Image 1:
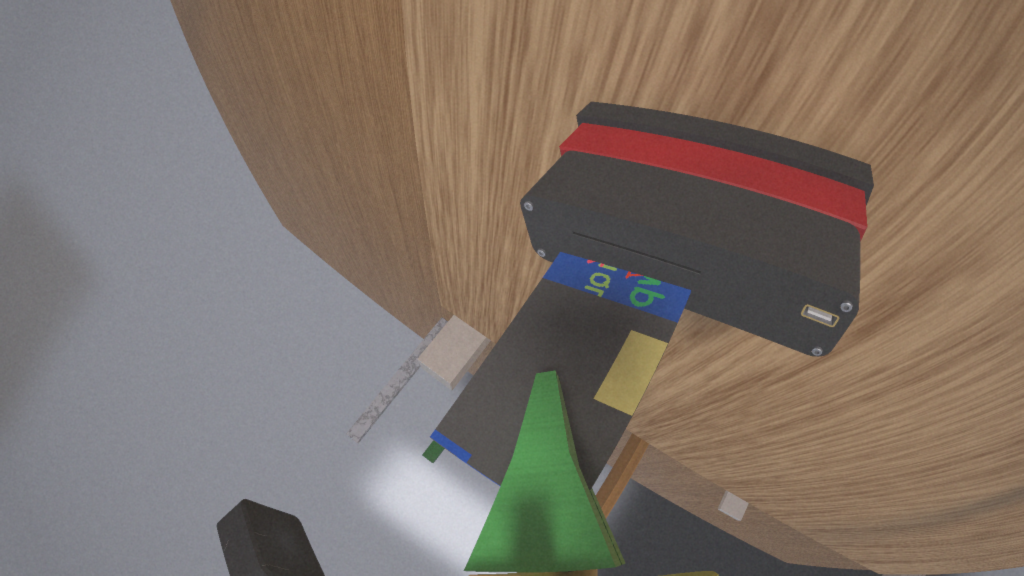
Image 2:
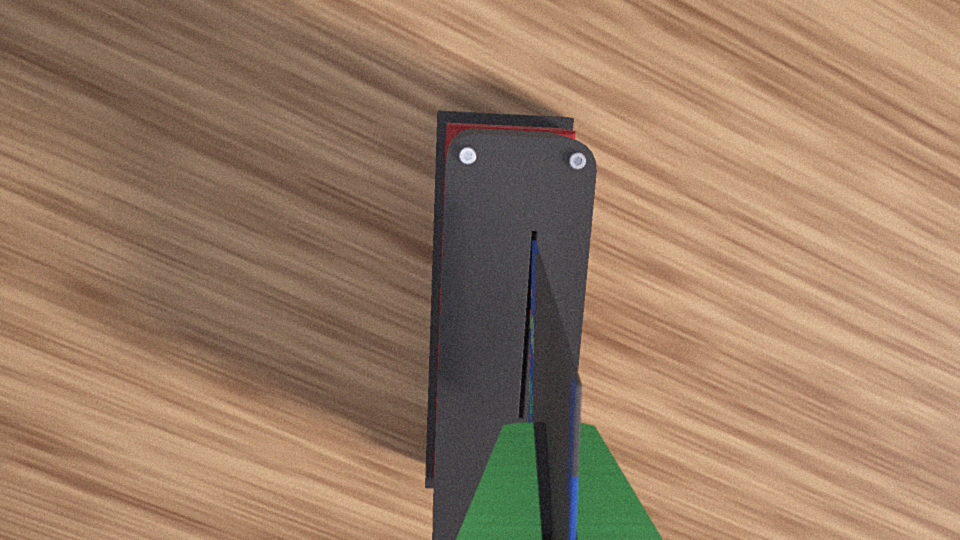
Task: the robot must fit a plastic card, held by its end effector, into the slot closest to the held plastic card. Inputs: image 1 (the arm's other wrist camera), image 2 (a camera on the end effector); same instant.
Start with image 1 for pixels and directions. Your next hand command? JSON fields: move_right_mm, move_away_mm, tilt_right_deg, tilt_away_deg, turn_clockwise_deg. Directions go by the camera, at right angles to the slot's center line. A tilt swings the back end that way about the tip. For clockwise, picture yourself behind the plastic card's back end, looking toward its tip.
{"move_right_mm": 0.0, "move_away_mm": 0.0, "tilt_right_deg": -1, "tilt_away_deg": -3, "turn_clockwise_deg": 3}
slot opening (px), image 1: (633, 251)
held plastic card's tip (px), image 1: (622, 269)
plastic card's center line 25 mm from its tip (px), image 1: (591, 323)
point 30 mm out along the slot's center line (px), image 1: (598, 309)
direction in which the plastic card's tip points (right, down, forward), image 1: [0.54, -0.74, 0.39]
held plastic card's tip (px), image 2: (531, 341)
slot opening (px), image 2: (527, 328)
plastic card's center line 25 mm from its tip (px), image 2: (538, 381)
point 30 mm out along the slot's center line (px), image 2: (541, 371)
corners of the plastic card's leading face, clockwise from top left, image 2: (532, 245), (535, 245), (531, 430), (528, 430)
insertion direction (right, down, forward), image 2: [-0.04, -0.25, 0.97]
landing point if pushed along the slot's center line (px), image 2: (527, 328)
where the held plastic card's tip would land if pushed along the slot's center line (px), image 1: (633, 251)
